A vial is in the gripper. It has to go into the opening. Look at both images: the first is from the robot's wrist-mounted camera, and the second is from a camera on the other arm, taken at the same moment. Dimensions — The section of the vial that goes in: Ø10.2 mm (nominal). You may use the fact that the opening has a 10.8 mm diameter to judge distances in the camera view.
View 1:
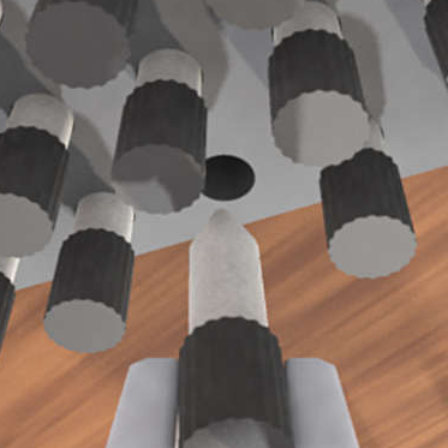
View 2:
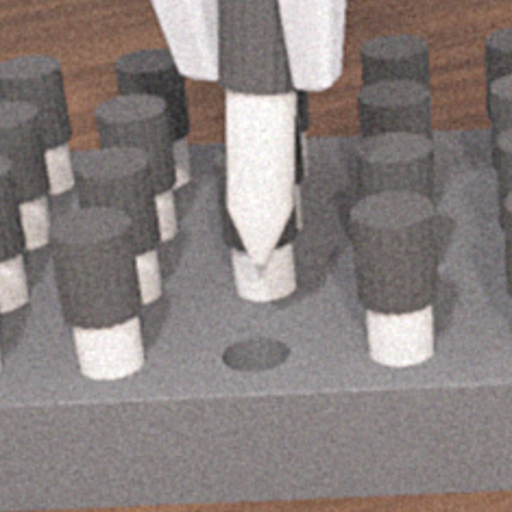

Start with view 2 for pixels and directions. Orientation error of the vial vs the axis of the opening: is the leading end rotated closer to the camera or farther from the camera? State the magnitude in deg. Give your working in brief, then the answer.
If it were straight, the vial would be seen about 63° from end-on
It's seen about 68° from end-on
Its rear end leans 68 - 63 = 5° farther from the camera, so its leading end points closer to the camera
Final answer: Closer, 5°
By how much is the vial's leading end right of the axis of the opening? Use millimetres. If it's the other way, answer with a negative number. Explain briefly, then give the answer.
Leading end at (259, 260), opening at (256, 354)
Gap along the axis ≈ 14.3 mm
Pushed straight in, it lands at (268, 338)
Its miss has a component of 14.2 px right
Scale that way ≈ 6.24 px/mm
Offset = 14.2 / 6.24 = 2.3 mm
Final answer: 2.3
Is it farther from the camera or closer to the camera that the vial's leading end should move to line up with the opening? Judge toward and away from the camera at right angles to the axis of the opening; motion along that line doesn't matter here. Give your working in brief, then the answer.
View 2: leading end at (259, 260), opening at (256, 354)
View 1: leading end at (221, 215), opening at (224, 178)
Let g be the gap along the axis, d the offset away from view 2's camera, and s the offset to the right in view 2
s ≈ 2.3 mm
In view 2 it looks 14.7 mm out along the axis: 0.86 g + 0.51 d = 14.7
In view 1 it looks 5.7 mm out along the axis: 0.67 g - 0.64 d - 0.37 s = 5.7
Solving: g = 14.3 mm, d = 4.7 mm
Final answer: Closer
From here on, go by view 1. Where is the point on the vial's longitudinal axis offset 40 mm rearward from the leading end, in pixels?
(235, 433)
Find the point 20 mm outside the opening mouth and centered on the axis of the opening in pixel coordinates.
(223, 266)
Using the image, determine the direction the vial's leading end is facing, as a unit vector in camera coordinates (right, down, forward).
[-0.05, -0.42, 0.91]
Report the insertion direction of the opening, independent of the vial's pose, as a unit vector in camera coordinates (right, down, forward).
[0.00, -0.54, 0.84]
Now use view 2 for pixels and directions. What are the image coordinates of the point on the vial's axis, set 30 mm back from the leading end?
(261, 74)
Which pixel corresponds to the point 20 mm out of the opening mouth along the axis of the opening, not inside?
(243, 243)
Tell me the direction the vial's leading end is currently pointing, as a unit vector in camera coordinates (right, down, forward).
[-0.03, 0.90, 0.44]
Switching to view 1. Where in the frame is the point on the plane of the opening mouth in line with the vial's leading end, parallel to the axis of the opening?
(222, 155)
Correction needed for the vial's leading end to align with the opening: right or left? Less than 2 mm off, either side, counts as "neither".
neither
